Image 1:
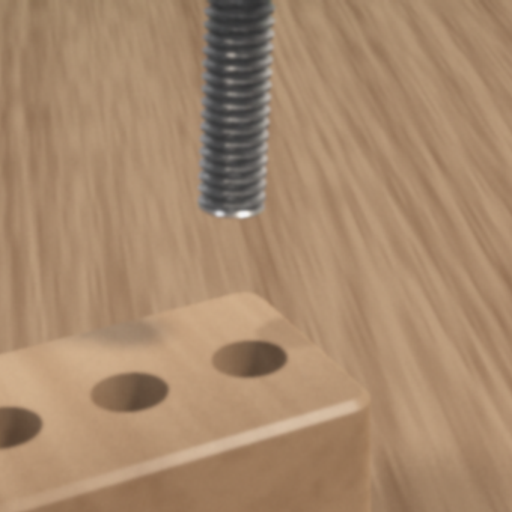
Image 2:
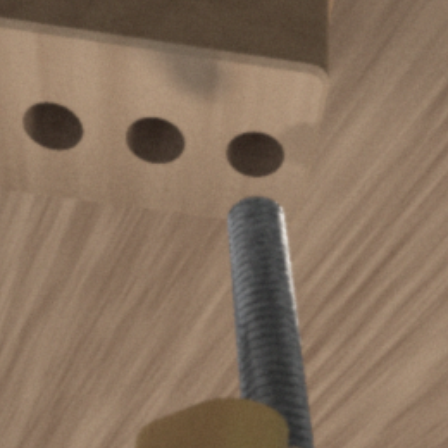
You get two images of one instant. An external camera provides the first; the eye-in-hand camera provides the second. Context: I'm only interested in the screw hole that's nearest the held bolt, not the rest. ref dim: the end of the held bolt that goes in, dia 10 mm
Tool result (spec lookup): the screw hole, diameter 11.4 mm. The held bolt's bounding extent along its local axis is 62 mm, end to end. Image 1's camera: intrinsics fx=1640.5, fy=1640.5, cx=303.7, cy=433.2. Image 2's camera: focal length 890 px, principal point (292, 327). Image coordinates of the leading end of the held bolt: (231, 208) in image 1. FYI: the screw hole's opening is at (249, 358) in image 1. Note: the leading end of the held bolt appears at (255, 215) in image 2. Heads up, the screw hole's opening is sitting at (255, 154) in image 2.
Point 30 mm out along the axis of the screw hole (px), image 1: (241, 170)
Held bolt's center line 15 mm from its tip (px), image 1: (235, 106)
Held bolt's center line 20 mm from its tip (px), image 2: (264, 300)
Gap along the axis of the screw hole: 22.1 mm
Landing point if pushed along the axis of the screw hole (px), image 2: (261, 134)
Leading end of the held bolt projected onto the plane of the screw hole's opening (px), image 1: (237, 343)
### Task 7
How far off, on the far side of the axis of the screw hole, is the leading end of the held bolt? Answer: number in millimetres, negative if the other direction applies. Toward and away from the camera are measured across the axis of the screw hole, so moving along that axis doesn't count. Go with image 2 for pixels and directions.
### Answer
-5.1
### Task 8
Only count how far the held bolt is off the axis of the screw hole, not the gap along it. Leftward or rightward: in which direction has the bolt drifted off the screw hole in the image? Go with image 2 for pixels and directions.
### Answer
Rightward
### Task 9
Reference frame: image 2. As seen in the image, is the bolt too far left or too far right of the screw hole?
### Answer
Too far right
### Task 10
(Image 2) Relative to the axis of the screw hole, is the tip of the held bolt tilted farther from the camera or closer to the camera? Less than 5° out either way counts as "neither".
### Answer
neither
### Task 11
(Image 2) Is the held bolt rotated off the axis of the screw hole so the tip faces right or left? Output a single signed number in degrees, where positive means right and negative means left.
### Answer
-7.0
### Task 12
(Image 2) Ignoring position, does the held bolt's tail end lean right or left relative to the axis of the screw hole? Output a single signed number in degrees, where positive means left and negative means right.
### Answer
-7.0
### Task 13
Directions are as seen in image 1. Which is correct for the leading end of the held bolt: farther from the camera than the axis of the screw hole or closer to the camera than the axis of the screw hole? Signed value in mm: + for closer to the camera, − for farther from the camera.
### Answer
-4.9
